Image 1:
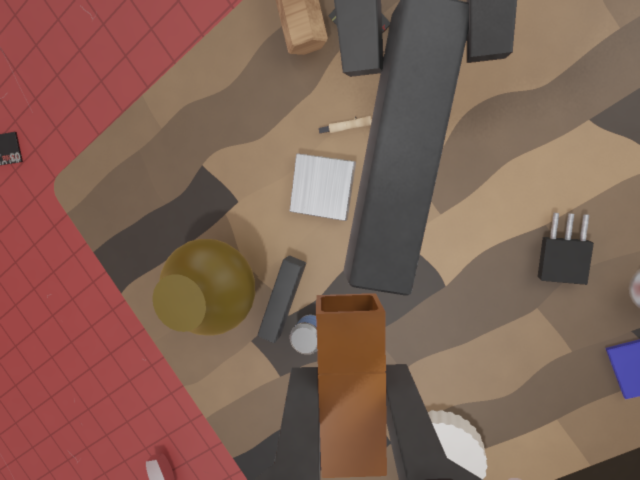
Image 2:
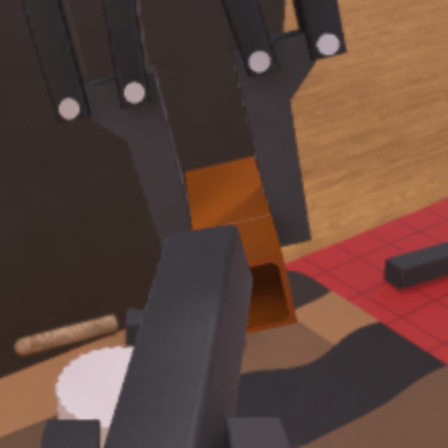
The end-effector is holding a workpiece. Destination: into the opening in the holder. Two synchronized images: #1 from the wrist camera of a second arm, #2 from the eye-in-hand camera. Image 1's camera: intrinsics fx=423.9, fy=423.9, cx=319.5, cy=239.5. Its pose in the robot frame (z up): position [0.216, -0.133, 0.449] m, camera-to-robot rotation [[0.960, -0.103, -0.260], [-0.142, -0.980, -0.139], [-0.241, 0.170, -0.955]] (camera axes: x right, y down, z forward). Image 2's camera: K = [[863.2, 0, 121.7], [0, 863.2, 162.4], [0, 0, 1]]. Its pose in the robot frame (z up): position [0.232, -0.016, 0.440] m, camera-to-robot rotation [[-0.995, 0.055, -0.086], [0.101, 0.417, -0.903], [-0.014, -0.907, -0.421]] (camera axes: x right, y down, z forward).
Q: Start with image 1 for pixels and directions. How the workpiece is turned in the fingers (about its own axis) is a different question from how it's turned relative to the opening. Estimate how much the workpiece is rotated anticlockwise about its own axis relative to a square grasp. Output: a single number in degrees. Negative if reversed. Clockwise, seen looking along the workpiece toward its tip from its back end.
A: 18
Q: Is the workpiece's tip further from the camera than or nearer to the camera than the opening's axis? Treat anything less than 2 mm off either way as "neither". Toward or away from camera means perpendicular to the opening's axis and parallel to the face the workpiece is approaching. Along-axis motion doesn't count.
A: nearer
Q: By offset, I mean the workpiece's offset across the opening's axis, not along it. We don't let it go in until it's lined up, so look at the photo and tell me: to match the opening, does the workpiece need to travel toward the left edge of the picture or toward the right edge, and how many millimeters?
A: Toward the left edge, 6.9 mm
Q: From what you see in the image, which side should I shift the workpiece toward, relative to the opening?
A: The left
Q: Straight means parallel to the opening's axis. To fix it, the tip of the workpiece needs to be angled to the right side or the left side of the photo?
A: It needs to be angled to the right side.
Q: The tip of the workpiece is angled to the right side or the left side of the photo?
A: It is angled to the left side.
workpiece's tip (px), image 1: (375, 283)
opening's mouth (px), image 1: (348, 302)
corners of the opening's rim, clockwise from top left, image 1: (320, 296), (372, 294), (379, 310), (321, 312)
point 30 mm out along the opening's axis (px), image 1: (345, 195)
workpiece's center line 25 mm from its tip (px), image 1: (396, 177)
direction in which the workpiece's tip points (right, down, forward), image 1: [-0.17, 0.97, 0.16]
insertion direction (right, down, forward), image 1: [0.03, 0.99, 0.14]
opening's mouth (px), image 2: (248, 298)
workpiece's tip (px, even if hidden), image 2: (210, 257)
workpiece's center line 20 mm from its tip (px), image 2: (196, 322)
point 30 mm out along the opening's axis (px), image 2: (269, 394)
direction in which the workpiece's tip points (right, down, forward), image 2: [0.21, -0.47, 0.86]
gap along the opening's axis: 10.0 mm
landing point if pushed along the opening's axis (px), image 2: (205, 231)
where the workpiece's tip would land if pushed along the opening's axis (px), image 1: (375, 324)
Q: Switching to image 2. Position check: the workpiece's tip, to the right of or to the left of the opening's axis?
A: left
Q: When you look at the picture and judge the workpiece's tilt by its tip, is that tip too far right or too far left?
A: The tip is too far right.
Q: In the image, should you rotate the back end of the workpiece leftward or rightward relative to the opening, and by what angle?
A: Rightward, 12°
